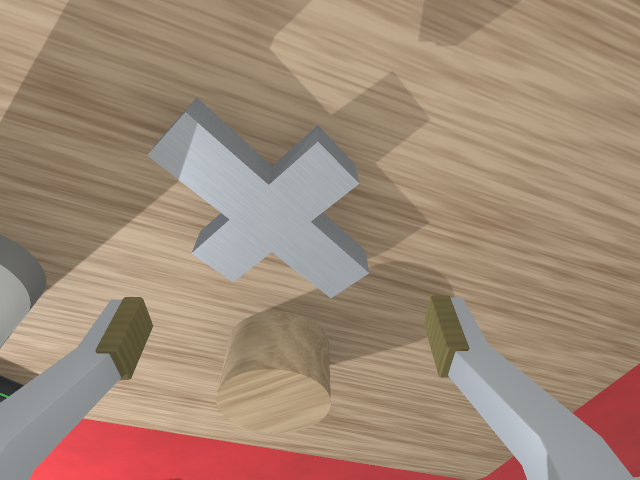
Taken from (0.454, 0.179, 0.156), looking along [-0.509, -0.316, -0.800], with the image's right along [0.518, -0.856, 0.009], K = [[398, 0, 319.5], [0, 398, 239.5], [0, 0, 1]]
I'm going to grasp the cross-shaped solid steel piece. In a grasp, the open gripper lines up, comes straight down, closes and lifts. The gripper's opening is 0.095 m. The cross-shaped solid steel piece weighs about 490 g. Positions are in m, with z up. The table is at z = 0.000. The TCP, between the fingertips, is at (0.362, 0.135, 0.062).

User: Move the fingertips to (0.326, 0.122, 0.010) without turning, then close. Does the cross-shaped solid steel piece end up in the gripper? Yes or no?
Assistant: No

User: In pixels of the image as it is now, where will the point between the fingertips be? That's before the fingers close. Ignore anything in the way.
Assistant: (282, 286)

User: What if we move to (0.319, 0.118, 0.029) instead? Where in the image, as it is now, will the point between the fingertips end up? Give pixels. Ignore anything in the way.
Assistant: (280, 326)

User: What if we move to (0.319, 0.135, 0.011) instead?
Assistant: (252, 286)

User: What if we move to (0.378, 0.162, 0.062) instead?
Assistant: (236, 247)

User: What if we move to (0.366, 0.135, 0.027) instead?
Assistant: (296, 242)

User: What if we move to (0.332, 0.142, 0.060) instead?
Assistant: (234, 349)

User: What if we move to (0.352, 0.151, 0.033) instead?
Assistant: (245, 258)

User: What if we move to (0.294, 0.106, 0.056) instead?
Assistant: (273, 412)
